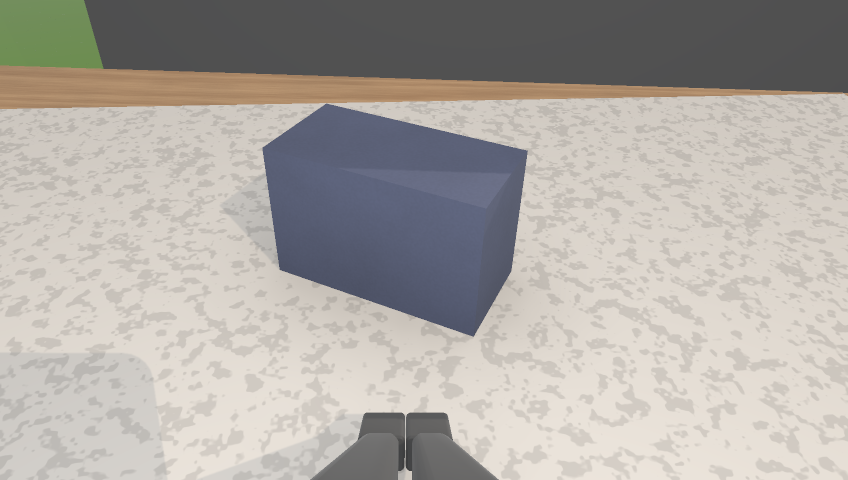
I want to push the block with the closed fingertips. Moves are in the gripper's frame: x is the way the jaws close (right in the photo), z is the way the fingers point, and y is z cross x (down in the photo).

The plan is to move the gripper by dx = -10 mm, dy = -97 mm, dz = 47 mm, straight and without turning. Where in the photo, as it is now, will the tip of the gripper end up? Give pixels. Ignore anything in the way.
(377, 61)

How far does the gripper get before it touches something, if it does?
About 50 mm

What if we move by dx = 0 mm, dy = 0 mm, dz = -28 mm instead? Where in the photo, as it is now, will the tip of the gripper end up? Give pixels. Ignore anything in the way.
(405, 475)
